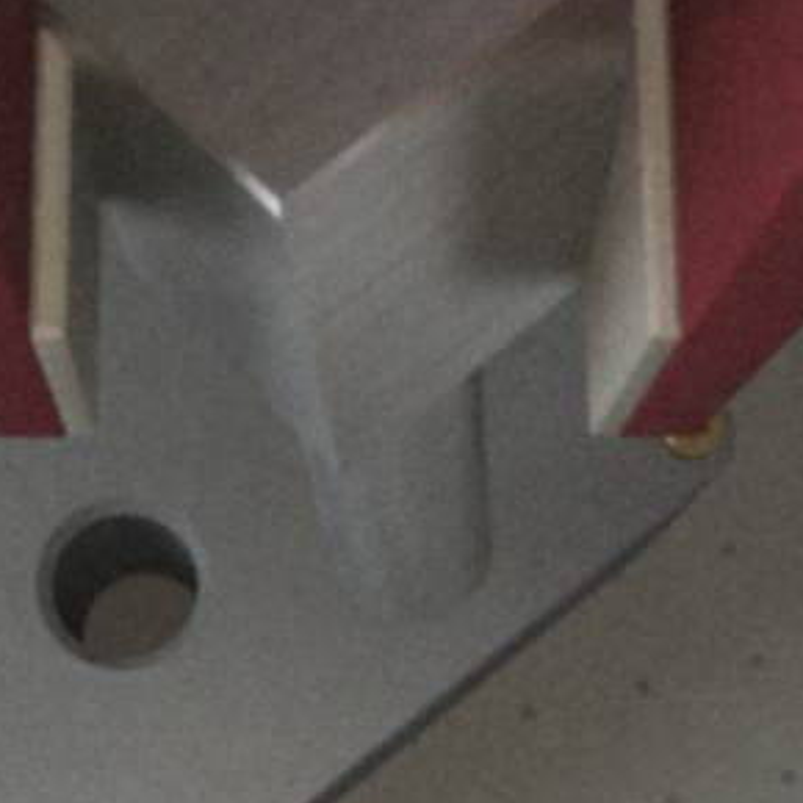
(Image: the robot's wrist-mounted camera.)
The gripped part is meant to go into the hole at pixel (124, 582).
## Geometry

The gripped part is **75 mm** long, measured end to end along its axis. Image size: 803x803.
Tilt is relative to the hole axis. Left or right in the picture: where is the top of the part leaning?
Left

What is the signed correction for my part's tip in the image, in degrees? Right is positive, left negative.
-9°

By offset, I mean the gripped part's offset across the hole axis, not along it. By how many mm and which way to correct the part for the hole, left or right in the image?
30 mm left

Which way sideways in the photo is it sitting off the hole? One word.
right

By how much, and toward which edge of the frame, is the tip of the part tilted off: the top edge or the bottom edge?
13° toward the bottom edge

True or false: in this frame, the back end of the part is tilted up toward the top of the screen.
True
